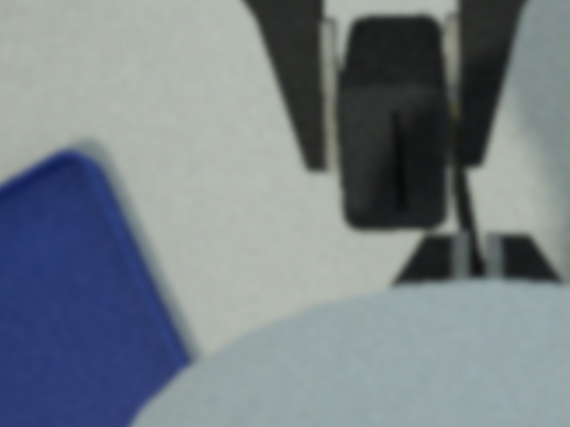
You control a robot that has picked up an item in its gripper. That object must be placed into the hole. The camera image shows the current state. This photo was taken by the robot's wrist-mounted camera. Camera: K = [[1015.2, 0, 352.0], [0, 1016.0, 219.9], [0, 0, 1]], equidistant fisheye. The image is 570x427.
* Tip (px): [451, 140]
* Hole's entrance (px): [400, 163]
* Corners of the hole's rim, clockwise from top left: [392, 111], [402, 111], [406, 213], [397, 213]
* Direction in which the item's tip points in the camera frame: [0.00, -0.54, 0.84]
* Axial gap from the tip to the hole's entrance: 1.0 mm
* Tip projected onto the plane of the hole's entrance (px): [451, 138]
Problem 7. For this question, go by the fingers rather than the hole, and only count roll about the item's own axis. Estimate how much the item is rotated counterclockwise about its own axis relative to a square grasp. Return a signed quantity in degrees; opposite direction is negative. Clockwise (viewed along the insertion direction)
-0.1
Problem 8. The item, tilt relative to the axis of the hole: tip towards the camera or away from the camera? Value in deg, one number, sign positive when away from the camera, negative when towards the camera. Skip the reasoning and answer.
-1.7
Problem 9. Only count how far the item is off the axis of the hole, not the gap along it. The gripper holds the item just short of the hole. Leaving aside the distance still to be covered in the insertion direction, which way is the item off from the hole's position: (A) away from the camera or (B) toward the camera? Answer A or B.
B
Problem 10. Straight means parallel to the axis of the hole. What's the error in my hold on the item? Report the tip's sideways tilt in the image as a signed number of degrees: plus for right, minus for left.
-3.1°
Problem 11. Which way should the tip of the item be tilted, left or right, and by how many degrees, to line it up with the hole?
Right, 3.1 degrees
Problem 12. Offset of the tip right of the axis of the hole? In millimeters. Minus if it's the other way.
9.1
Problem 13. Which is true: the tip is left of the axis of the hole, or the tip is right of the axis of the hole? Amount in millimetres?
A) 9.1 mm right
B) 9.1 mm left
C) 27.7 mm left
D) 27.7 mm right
A
